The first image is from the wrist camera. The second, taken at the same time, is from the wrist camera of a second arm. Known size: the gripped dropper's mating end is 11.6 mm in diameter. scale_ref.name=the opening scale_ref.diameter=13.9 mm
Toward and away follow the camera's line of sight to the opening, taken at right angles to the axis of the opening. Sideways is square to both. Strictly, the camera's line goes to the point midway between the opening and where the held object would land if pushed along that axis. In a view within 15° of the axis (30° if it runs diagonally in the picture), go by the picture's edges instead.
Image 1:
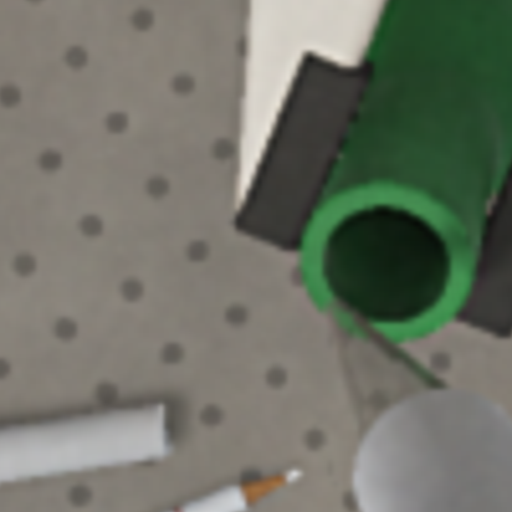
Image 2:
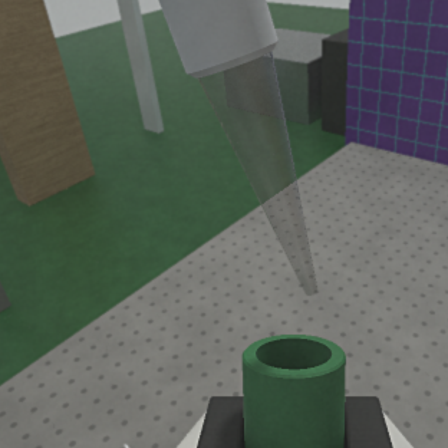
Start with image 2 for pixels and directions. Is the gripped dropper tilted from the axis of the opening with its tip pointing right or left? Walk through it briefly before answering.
Tip at (311, 291)
30 mm back along its center line: (258, 133)
If it were straight, that would be at (312, 120)
The difference has a component of 53.1 px left
At about 6.18 px/mm, that's 53.1 / 6.18 = 8.6 mm
Its rear end leans asin(8.6 / 30) = 17° that way, so its tip points right
Answer: right
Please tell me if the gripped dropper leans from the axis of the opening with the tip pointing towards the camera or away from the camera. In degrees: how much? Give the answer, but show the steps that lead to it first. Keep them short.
If it were straight, the gripped dropper would be seen about 73° from end-on
It's seen about 60° from end-on
Its rear end leans 73 - 60 = 13° towards the camera, so its tip points away from the camera
Answer: away, 13°
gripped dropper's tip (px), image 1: (335, 310)
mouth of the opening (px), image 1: (386, 265)
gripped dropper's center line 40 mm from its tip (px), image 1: (434, 461)
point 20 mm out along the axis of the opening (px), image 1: (359, 345)
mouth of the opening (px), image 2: (293, 352)
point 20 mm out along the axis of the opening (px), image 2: (293, 245)
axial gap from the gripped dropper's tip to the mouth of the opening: 11.0 mm
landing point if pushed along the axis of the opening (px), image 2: (311, 348)
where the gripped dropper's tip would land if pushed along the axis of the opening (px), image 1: (351, 268)
